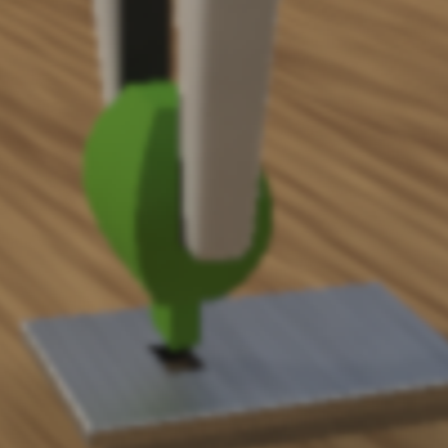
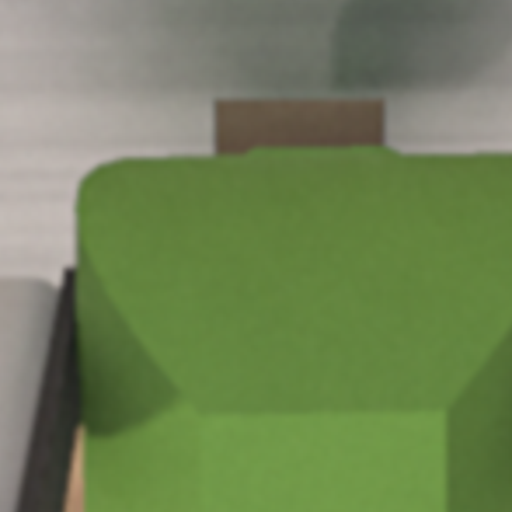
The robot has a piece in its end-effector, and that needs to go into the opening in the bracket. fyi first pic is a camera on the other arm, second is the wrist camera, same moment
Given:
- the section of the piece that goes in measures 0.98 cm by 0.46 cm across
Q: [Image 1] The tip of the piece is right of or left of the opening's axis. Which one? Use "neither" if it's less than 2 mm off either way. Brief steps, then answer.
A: Tip at [176, 336], opening at [177, 357]
Gap along the axis ≈ 3.9 mm
Pushed straight in, it lands at [176, 361]
Its miss has a component of 0.8 px left
Scale that way ≈ 6.91 px/mm
Offset = 0.8 / 6.91 = 0.1 mm
=> neither
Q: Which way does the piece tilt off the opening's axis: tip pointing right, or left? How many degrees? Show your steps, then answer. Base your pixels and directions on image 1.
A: Tip at [176, 336]
30 mm back along its center line: [174, 133]
If it were straight, that would be at [174, 133]
The difference has a component of 0.0 px left
At about 7.36 px/mm, that's 0.0 / 7.36 = 0.0 mm
Its rear end leans asin(0.0 / 30) = 0° that way
=> 0°
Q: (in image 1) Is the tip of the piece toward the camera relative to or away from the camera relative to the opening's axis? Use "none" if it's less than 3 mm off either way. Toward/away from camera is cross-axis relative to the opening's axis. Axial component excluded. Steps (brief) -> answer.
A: Image 1: tip at [176, 336], opening at [177, 357]
Image 2: tip at [322, 175], opening at [299, 141]
Let g be the gap along the axis, d the offset away from image 1's camera, and s the offset to the right in image 1
s ≈ -0.1 mm
In image 1 it looks 3.0 mm out along the axis: 0.92 g + 0.39 d = 3.0
In image 2 it looks 1.5 mm across the axis (right is positive): -0.96 d + 0.27 s = 1.5
Solving: g = 3.9 mm, d = -1.6 mm
=> none
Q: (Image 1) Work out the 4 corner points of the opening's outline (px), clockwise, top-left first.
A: [146, 345], [185, 341], [209, 369], [169, 374]
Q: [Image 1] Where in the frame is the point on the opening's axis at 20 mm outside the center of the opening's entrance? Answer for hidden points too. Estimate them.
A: [176, 226]
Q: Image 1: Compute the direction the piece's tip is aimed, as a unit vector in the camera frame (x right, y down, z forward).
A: [-0.05, 0.90, 0.43]
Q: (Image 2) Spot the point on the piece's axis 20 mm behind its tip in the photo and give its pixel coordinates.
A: [323, 334]
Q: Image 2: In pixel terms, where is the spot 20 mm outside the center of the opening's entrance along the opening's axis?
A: [297, 291]
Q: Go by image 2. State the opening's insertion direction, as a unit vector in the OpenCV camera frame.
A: [-0.05, -0.28, 0.96]
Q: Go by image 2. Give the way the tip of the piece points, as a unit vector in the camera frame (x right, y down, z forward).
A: [-0.05, -0.28, 0.96]
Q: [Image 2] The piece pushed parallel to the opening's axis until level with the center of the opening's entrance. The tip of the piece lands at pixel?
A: [322, 148]
